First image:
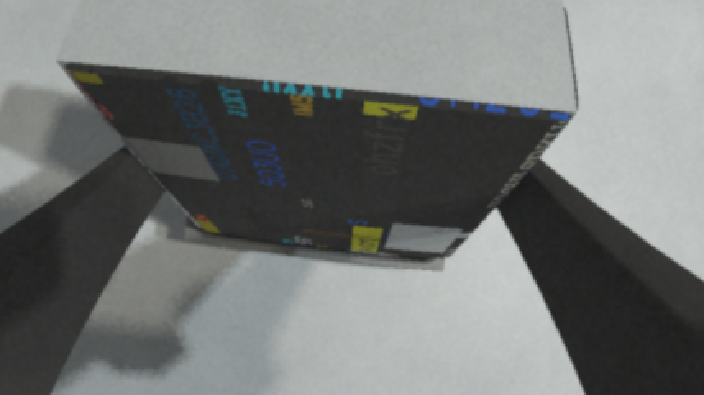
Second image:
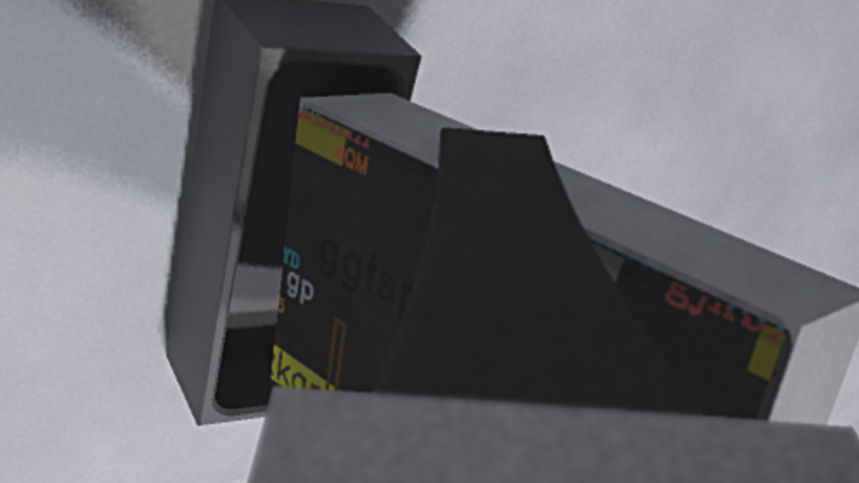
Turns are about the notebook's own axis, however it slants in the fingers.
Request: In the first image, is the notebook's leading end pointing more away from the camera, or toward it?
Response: away

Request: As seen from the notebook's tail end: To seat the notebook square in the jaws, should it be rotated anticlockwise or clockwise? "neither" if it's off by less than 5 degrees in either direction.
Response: anticlockwise

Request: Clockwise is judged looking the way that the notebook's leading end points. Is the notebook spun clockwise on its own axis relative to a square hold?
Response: yes

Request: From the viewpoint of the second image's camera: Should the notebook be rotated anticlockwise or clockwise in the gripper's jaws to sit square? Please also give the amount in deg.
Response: 7 degrees anticlockwise

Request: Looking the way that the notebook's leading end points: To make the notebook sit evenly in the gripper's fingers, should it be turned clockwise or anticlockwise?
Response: anticlockwise
